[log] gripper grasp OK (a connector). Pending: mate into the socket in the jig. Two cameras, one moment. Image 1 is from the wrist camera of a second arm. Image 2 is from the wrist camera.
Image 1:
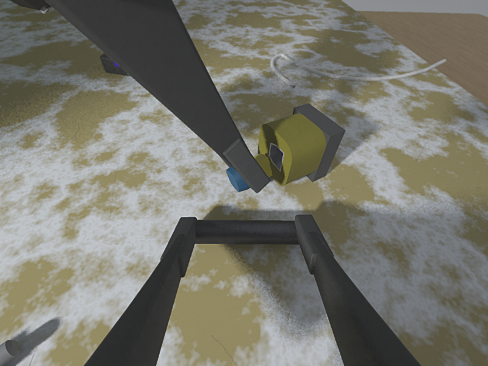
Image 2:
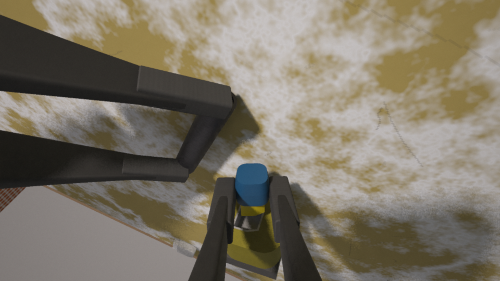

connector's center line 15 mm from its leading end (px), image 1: (247, 172)
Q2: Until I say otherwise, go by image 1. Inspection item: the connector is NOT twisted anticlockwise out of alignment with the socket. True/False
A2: False
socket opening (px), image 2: (248, 217)
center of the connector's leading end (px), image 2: (252, 205)
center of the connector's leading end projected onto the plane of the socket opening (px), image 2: (253, 210)
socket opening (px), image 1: (275, 155)
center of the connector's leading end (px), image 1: (265, 163)
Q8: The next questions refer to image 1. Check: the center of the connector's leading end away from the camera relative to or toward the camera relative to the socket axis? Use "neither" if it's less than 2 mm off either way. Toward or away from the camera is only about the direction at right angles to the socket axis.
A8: away
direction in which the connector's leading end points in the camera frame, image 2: [0.02, 0.77, 0.64]
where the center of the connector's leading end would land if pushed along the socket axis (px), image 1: (274, 159)
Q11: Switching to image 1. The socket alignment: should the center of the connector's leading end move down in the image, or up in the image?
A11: up
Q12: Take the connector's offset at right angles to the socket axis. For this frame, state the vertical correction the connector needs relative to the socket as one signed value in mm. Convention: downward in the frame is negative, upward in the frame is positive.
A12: +2.2 mm
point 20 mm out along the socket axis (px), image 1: (251, 165)
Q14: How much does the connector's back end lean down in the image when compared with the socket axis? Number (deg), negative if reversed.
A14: 7
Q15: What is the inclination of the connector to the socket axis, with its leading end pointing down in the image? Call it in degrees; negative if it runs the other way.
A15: -7
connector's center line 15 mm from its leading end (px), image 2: (252, 188)
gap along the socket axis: 7.4 mm
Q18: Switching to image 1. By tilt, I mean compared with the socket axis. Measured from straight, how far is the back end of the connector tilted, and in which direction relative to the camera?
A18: 6°, away from the camera
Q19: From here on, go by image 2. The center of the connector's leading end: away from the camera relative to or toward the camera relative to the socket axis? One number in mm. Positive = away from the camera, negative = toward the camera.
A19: 4.0
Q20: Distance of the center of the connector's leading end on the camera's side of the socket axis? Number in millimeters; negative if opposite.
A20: -4.0
